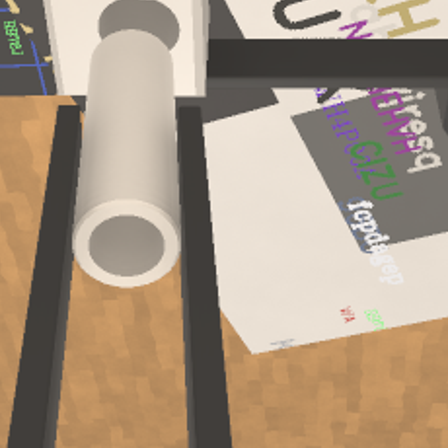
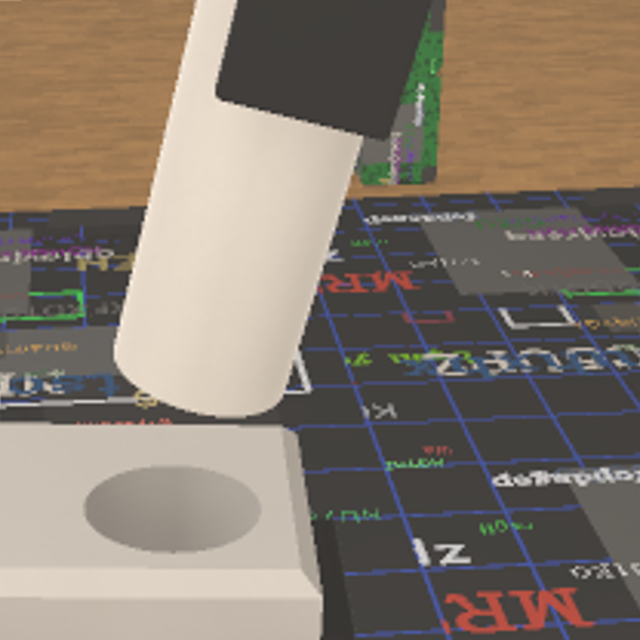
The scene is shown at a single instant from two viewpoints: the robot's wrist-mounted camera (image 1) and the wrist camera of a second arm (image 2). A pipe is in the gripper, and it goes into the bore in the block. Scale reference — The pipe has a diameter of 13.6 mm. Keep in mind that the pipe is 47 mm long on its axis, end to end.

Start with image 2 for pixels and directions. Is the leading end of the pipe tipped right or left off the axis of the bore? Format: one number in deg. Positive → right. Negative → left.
-12

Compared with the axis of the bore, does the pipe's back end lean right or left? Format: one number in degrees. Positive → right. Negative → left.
+12

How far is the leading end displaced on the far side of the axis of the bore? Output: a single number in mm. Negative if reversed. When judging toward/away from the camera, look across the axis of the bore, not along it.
0

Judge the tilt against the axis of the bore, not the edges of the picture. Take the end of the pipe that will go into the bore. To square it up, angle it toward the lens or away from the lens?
Toward the lens

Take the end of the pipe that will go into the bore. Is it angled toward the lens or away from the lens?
Away from the lens

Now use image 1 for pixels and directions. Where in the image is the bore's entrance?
(138, 29)

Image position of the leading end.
(131, 66)

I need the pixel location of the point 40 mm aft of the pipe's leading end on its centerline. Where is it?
(127, 212)

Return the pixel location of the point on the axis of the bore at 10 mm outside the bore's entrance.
(133, 66)

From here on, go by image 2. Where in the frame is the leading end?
(199, 367)

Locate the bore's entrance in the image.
(172, 507)

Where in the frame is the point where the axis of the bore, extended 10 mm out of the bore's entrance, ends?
(174, 395)

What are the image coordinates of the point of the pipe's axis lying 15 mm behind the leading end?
(247, 191)

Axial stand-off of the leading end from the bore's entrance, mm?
12 mm

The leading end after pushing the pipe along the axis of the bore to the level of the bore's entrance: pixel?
(196, 507)

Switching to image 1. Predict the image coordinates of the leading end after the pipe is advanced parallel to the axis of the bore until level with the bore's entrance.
(137, 20)

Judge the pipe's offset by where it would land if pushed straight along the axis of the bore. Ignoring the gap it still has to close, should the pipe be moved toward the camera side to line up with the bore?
No

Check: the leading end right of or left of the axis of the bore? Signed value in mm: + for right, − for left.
0

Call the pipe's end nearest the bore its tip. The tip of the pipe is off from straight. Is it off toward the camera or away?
away

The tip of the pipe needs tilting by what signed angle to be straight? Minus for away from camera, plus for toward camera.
+13°
